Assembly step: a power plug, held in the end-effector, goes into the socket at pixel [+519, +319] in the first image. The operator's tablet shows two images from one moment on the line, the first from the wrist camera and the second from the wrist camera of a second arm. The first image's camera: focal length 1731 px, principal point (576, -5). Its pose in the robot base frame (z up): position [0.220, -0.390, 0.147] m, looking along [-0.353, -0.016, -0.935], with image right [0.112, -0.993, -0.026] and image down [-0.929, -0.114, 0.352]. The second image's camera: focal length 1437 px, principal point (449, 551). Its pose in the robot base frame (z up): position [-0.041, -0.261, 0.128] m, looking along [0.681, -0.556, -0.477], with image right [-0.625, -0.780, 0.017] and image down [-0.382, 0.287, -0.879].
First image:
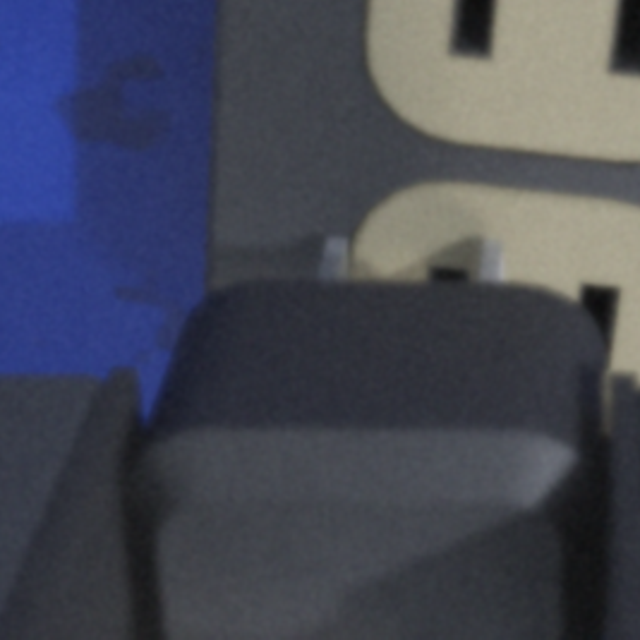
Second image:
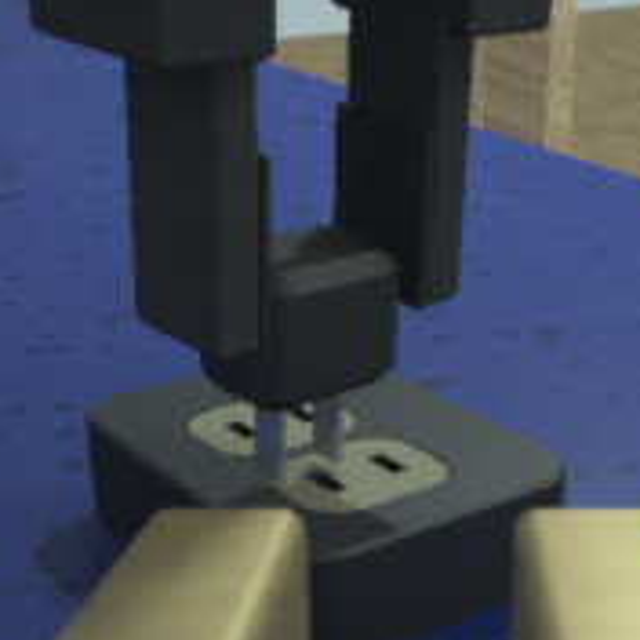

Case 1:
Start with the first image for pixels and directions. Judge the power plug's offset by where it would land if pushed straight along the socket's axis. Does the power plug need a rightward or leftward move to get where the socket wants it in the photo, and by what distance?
Rightward, 9.1 mm
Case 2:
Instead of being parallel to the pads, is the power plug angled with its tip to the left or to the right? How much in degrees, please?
0°
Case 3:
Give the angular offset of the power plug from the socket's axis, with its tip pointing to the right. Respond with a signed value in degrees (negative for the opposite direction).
-2
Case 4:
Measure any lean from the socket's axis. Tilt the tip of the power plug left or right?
Right
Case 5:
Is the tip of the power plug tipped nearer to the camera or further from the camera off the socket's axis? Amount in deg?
nearer, 2°
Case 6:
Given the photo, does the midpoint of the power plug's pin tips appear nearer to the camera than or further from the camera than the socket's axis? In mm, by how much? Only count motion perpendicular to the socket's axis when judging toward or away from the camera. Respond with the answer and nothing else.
nearer, 4.1 mm
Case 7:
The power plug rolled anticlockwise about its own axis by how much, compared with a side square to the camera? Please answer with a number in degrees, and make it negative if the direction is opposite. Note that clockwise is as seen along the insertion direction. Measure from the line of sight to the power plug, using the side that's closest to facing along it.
10
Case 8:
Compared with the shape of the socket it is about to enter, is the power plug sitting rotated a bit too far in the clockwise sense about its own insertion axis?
No
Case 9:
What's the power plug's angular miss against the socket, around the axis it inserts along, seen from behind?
6 degrees counterclockwise
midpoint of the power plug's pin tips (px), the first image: (416, 269)
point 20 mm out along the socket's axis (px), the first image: (504, 463)
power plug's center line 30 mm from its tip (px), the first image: (377, 510)
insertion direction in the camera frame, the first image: [0.03, -0.35, 0.94]
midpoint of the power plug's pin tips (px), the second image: (299, 467)
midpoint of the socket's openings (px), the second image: (357, 472)
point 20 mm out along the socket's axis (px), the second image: (355, 363)
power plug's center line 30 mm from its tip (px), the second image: (300, 299)
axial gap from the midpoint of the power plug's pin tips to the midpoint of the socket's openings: 1.6 mm
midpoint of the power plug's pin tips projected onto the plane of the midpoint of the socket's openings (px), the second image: (299, 476)
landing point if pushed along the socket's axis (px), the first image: (418, 259)
